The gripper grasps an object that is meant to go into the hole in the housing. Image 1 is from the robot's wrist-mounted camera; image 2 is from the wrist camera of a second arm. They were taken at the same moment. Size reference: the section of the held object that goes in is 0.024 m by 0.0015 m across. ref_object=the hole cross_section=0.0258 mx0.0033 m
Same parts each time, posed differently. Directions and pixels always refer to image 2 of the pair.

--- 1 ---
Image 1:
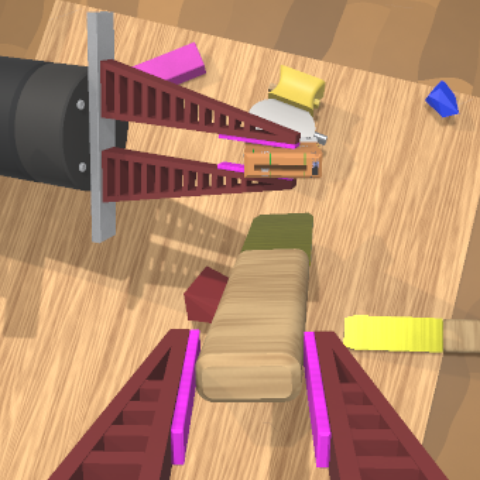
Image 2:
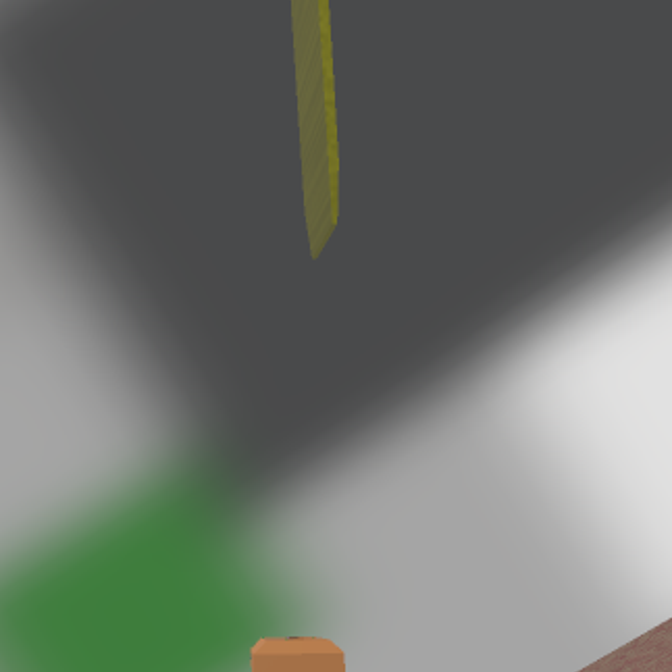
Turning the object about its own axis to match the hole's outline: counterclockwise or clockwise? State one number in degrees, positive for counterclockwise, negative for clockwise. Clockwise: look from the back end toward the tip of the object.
-4

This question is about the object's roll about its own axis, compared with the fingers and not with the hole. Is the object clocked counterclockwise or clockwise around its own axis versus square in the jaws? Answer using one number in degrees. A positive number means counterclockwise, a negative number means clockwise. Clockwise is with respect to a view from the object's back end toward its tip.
+4

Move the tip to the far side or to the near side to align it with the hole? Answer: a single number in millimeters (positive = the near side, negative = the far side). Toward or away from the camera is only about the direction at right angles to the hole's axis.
+0.2

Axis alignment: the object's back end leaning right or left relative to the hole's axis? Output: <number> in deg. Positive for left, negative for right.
+3
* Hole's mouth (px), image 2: [297, 638]

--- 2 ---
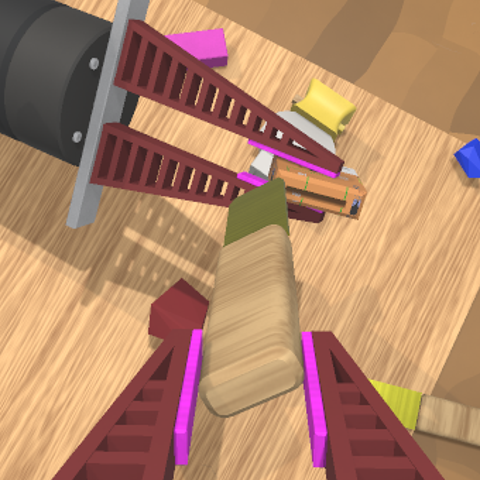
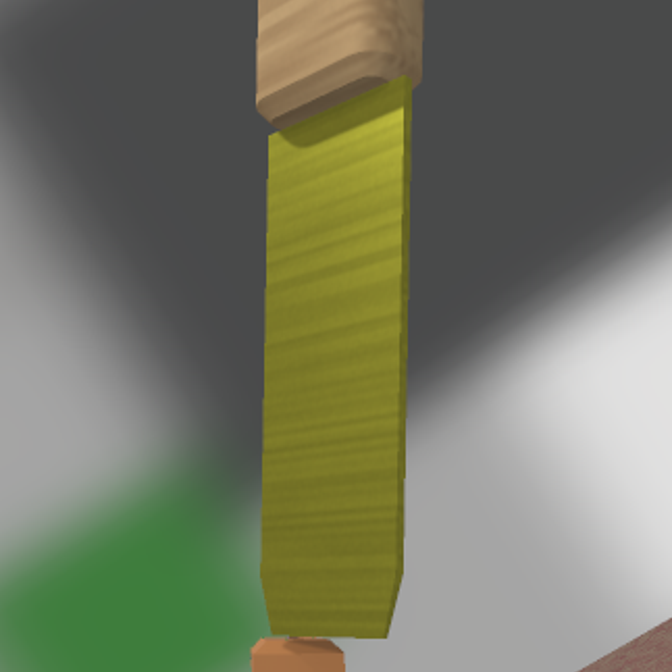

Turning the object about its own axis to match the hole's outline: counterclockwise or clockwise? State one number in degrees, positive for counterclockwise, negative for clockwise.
-42

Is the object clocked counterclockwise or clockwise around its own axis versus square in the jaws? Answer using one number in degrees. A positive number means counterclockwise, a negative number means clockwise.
+28

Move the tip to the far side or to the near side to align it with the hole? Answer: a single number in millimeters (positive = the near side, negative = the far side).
-23.9

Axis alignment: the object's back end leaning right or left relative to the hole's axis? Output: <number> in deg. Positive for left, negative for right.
-2
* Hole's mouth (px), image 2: [297, 638]

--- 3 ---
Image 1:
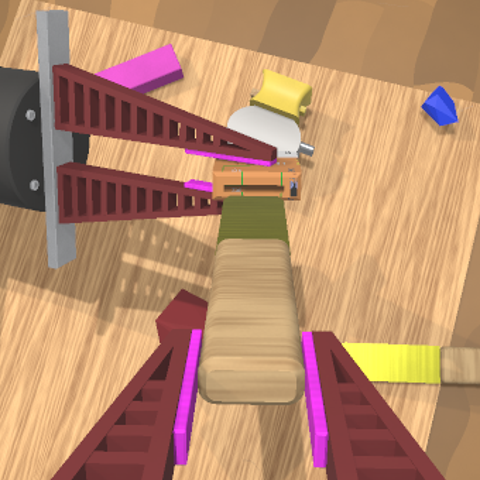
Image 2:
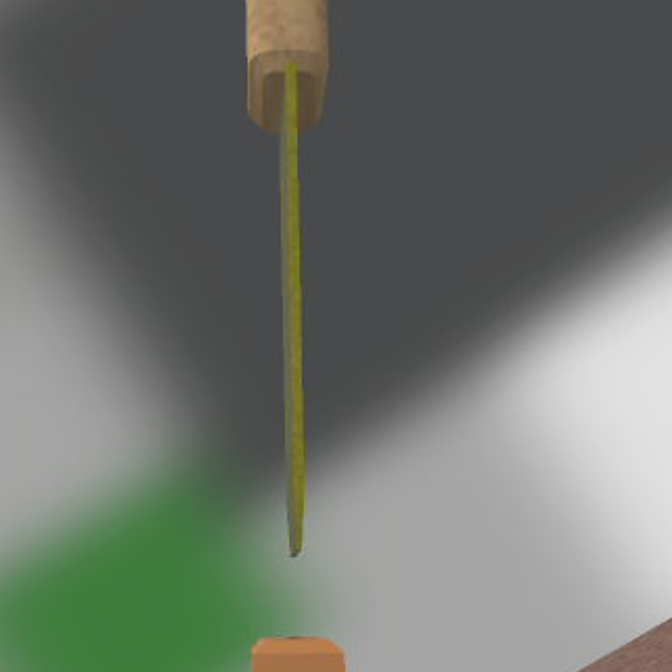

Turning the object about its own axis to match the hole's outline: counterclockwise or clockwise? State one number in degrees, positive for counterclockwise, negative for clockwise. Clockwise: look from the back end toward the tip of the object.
0

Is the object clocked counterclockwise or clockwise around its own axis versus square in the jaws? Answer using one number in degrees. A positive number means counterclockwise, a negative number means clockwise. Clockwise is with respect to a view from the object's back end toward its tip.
0

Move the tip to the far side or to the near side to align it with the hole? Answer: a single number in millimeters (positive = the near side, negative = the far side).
0.0

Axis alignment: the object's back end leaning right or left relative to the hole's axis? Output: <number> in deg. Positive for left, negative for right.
0
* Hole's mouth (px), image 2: [297, 638]
